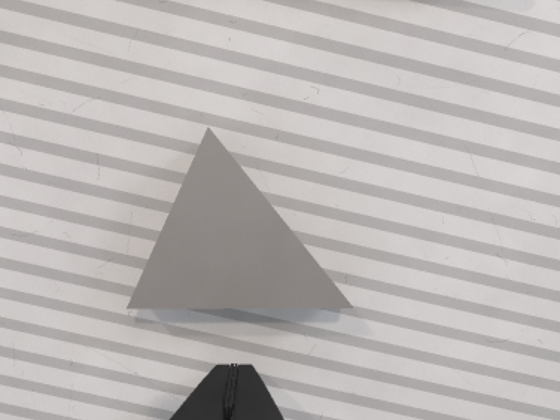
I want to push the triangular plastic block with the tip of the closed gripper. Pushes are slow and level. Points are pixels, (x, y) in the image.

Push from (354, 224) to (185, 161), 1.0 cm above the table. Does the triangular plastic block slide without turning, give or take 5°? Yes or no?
No
